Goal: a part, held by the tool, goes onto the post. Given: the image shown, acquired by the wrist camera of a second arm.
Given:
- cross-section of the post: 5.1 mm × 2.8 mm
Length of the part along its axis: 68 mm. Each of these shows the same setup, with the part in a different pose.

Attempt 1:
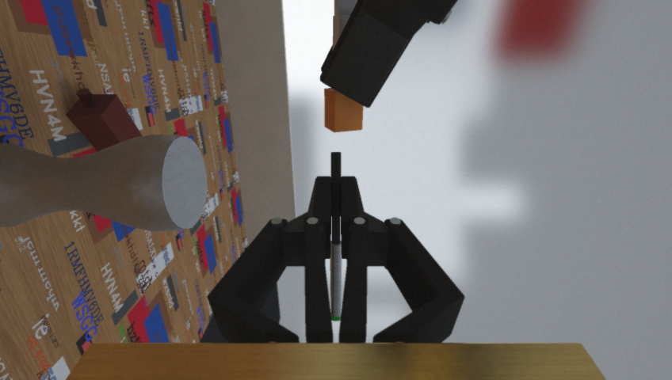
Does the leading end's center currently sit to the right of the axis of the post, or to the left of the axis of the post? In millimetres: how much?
Right, 3.3 mm
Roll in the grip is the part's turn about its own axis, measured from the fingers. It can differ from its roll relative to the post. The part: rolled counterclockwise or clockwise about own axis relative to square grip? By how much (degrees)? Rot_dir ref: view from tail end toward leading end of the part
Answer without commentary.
Counterclockwise, 22°
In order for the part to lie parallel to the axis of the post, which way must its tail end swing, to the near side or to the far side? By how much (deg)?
Near side, 8°
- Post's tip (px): [335, 153]

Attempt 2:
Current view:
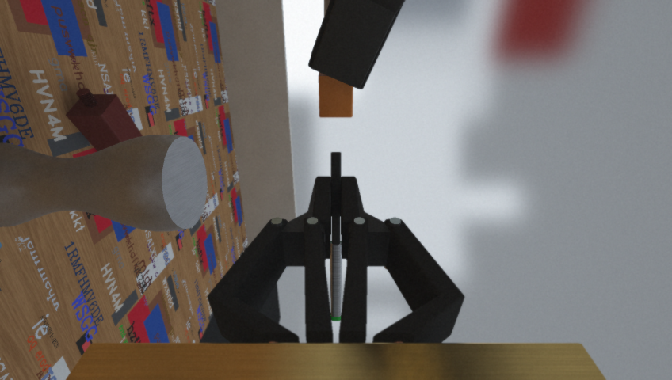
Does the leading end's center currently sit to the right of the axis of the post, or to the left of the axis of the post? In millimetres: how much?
0.0 mm
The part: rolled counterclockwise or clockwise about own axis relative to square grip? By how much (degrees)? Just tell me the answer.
0°
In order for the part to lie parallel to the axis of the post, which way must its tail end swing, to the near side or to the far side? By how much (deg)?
0°
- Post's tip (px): [335, 153]

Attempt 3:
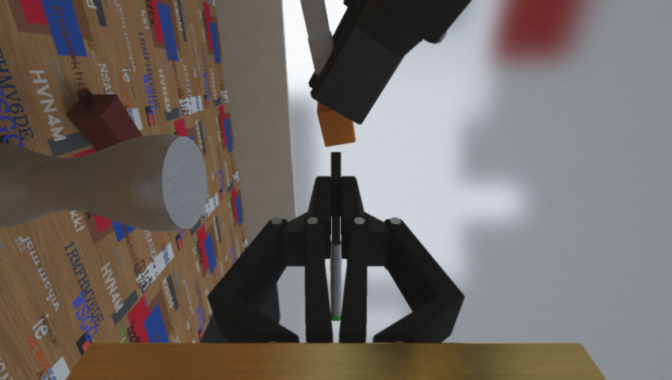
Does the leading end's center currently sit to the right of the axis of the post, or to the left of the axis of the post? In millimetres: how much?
Right, 2.0 mm
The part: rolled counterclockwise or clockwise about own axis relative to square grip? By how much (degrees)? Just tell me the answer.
Clockwise, 8°
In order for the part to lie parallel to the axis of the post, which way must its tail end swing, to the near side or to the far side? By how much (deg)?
Far side, 8°
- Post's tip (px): [335, 153]

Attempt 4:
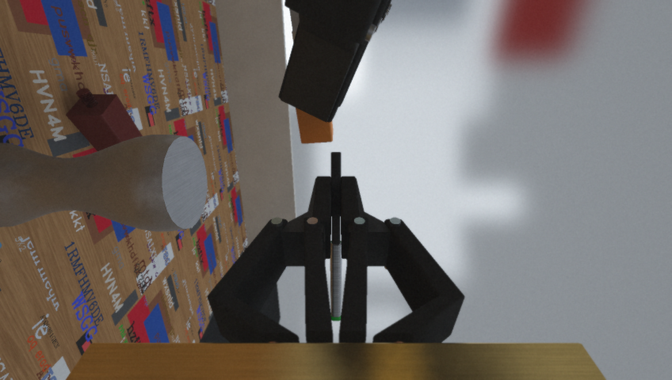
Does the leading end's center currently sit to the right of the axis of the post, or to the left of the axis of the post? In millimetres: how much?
Left, 8.6 mm
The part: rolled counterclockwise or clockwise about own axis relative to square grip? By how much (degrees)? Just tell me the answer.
Counterclockwise, 12°
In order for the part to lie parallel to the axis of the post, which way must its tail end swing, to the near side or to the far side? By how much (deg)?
Far side, 3°
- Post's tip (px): [335, 153]

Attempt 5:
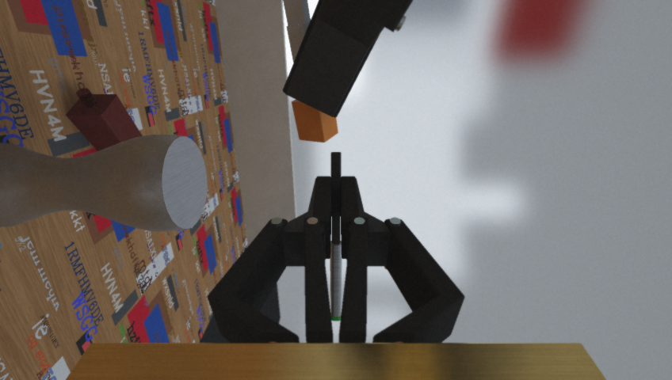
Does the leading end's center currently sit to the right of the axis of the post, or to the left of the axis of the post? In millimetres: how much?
Left, 8.0 mm
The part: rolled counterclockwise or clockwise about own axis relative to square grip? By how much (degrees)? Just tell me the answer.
Clockwise, 31°
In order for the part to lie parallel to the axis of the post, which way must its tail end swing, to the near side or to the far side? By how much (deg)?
Near side, 2°
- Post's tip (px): [335, 153]

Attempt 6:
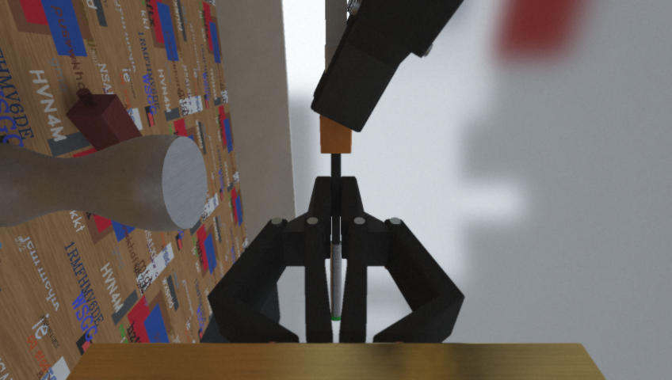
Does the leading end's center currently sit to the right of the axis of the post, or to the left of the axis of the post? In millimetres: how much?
0.0 mm
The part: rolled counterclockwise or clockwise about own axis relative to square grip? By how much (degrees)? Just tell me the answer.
0°
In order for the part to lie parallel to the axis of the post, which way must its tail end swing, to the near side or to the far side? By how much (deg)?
0°
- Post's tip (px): [335, 153]

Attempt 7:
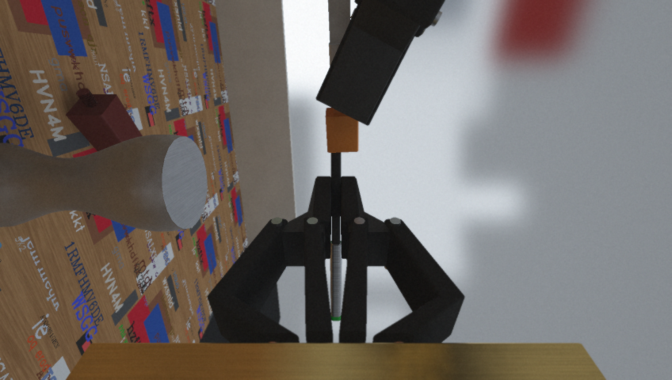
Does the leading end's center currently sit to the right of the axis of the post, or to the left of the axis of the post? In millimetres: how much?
Right, 3.2 mm
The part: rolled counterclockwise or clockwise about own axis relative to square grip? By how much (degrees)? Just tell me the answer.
0°
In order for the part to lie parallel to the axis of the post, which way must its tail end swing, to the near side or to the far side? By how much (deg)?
Far side, 1°
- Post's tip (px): [335, 153]

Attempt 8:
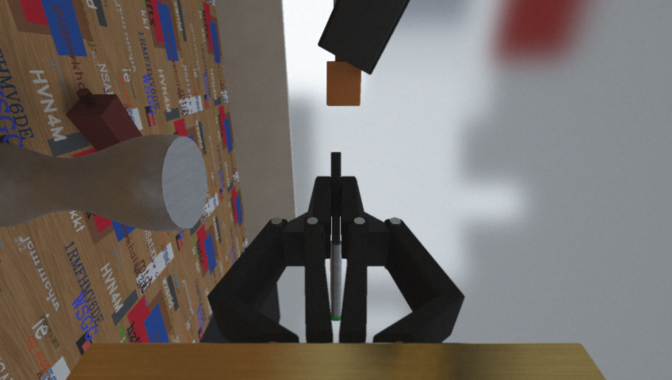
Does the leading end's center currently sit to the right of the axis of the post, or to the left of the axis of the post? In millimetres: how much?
Right, 3.2 mm
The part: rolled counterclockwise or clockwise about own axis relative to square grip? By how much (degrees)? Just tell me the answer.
0°
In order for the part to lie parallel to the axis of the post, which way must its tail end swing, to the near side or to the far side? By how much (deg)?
Near side, 9°
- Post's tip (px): [335, 153]
